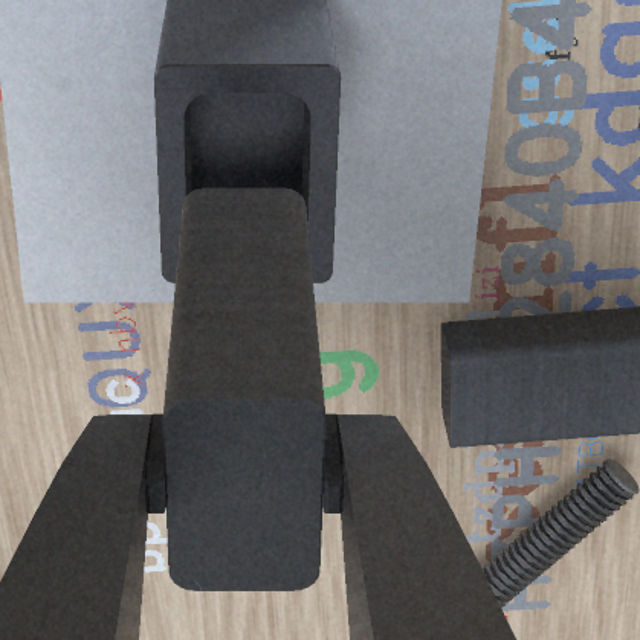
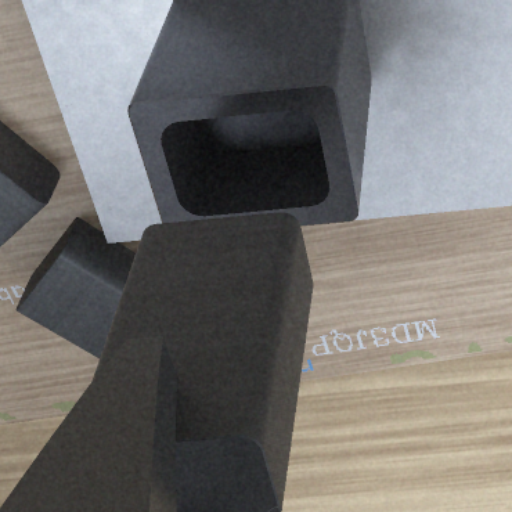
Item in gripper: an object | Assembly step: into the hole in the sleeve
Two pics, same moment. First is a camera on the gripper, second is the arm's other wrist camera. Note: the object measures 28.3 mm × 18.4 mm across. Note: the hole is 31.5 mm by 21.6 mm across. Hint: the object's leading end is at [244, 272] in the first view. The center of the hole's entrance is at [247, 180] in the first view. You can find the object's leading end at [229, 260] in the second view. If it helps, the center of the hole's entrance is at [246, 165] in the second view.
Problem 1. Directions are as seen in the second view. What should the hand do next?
It's lined up and straight, so slide it straight in.
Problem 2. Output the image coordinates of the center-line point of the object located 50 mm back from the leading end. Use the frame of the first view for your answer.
[244, 464]
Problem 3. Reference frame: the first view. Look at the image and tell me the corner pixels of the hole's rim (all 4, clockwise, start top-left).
[182, 92], [311, 92], [306, 261], [187, 261]
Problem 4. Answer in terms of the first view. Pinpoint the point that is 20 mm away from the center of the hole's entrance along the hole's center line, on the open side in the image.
[247, 230]
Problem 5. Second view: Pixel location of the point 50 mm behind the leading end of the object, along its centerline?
[183, 453]
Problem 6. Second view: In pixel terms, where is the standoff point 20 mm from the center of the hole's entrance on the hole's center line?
[233, 219]
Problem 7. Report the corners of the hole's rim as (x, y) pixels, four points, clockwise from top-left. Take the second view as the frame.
[155, 123], [314, 108], [333, 204], [183, 218]
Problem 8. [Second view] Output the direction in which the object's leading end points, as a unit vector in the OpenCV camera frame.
[0.00, -0.67, 0.75]
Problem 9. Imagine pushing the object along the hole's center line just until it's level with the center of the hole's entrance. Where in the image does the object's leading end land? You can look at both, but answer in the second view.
[251, 167]
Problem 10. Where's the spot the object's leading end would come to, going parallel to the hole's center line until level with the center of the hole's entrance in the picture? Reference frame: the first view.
[244, 185]
